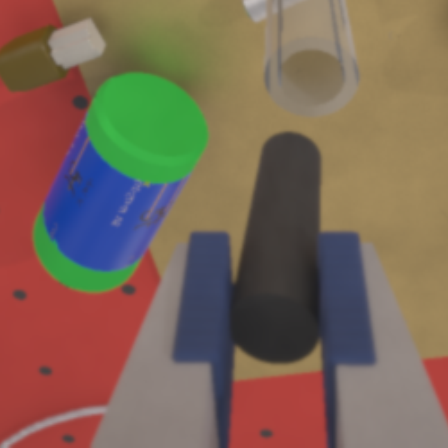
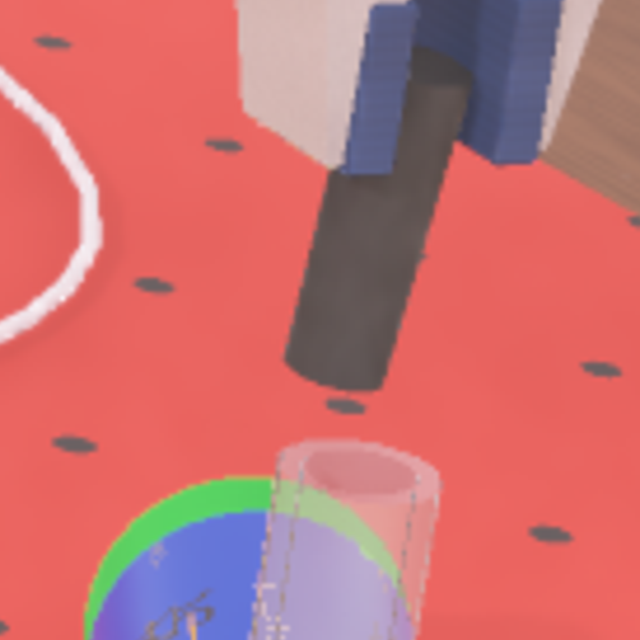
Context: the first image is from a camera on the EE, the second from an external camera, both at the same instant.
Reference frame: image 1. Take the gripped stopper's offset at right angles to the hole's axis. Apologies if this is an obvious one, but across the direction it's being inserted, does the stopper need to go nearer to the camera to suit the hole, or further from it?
nearer
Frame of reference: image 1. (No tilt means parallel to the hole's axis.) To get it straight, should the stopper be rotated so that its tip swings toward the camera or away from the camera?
Toward the camera
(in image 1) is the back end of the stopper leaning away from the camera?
no
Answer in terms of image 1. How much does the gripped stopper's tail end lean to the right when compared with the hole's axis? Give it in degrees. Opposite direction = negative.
-5
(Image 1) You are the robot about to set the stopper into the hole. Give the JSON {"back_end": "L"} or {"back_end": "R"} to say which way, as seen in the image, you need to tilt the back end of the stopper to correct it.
{"back_end": "R"}
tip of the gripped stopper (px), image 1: x=290, y=157
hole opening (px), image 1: x=311, y=77
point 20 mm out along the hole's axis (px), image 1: x=318, y=159
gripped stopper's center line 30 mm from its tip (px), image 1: x=275, y=308
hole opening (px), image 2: x=359, y=471
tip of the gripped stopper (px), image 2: x=333, y=370
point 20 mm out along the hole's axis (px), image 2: x=389, y=283
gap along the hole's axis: 0.005 m
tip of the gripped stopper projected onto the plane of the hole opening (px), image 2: x=326, y=420
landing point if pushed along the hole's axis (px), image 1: x=290, y=136
